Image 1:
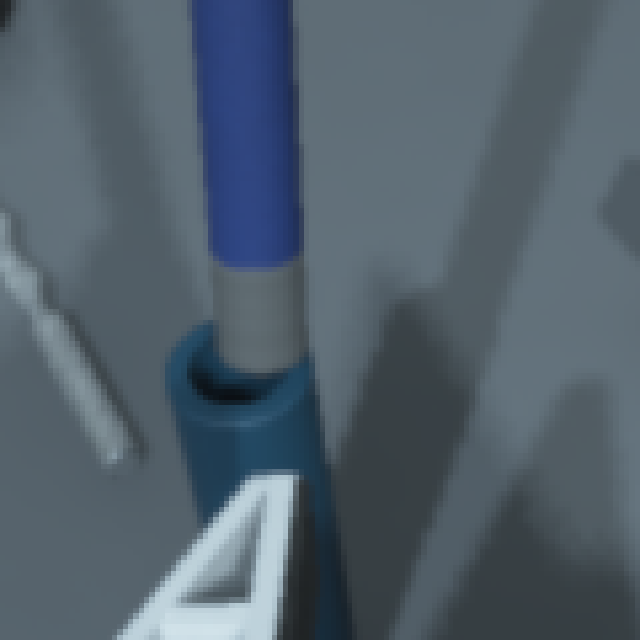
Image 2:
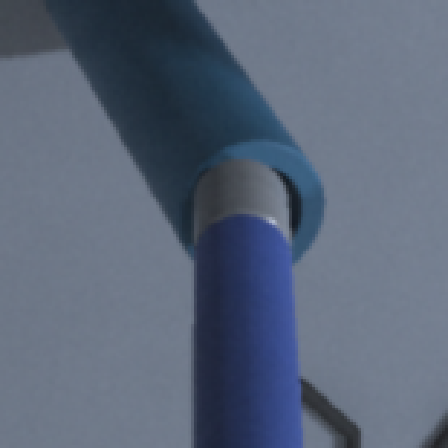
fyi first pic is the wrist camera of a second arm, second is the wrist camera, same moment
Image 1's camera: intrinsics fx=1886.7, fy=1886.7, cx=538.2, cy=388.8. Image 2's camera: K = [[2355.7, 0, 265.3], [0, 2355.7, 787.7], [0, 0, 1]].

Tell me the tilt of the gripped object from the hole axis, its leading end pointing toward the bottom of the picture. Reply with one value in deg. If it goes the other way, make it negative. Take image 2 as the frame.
-1
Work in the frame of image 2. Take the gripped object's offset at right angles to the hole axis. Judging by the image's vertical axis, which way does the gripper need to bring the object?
Down
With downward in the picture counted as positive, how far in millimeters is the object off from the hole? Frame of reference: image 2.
-3 mm
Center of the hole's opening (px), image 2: (252, 214)
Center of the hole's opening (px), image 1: (238, 366)
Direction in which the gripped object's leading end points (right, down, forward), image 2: [-0.02, -0.63, 0.77]
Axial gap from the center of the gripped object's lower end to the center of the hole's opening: 0.1 cm
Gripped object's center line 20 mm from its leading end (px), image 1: (254, 202)
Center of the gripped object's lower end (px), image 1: (263, 353)
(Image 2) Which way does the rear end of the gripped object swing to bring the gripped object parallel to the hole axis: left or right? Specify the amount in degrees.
Right, 14°
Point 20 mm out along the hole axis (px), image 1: (213, 246)
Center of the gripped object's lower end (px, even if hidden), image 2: (240, 199)
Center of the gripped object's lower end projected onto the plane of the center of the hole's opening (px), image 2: (237, 194)
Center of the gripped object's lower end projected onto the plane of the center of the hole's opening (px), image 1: (264, 359)
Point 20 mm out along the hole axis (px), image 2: (302, 292)
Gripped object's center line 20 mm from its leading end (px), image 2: (243, 283)
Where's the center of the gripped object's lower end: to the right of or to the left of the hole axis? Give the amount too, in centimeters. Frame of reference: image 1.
Right, 0.3 cm
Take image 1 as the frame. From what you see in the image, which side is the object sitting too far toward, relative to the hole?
The right
